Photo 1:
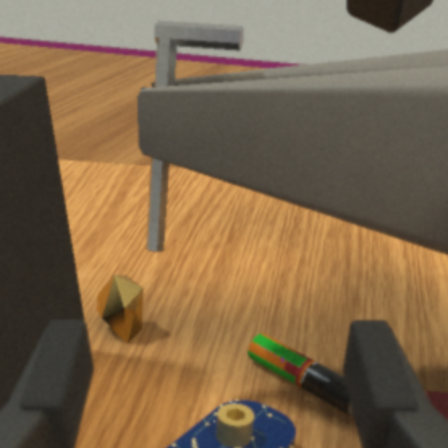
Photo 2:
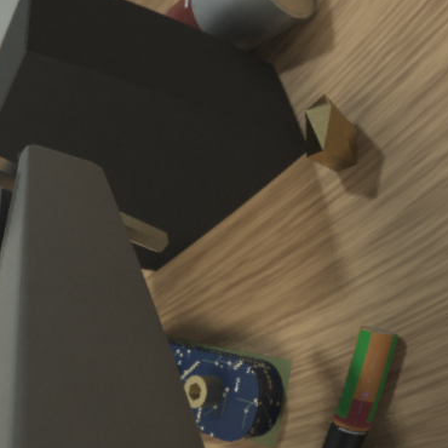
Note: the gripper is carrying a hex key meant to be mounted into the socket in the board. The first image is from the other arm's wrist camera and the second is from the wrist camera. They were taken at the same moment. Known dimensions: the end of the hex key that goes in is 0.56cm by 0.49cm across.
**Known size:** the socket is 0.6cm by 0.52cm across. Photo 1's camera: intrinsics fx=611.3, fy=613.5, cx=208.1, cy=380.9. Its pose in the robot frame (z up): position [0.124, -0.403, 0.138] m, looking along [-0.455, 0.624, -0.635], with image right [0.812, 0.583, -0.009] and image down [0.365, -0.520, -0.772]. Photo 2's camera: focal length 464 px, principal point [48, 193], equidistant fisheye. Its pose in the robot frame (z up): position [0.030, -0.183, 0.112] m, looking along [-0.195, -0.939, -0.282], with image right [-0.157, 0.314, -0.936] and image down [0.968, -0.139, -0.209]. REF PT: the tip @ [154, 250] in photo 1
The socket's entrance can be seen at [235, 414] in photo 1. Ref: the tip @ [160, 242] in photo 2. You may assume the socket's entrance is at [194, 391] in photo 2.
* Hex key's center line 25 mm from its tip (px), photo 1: [160, 160]
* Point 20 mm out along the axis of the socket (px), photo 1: [242, 353]
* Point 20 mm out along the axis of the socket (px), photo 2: [143, 393]
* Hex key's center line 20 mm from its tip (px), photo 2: [103, 217]
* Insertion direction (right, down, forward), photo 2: [0.89, 0.22, 0.39]
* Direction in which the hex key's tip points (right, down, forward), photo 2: [0.77, 0.34, 0.54]
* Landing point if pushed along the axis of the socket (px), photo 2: [246, 260]
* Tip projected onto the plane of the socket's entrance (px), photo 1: [153, 345]
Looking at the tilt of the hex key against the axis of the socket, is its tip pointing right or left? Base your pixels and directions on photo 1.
Left
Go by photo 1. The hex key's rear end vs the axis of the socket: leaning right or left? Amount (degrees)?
Right, 2 deg
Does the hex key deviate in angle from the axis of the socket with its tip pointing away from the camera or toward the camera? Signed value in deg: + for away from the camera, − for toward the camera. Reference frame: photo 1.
-13
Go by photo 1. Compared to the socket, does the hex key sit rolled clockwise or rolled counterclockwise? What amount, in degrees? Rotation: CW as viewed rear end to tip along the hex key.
Counterclockwise, 21 deg
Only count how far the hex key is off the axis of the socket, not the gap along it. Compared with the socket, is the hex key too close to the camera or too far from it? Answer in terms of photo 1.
Too far
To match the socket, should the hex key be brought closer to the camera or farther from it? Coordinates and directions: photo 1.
Closer
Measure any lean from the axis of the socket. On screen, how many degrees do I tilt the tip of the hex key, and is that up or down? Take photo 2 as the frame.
5°, up
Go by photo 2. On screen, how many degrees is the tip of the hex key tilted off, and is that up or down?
5°, down
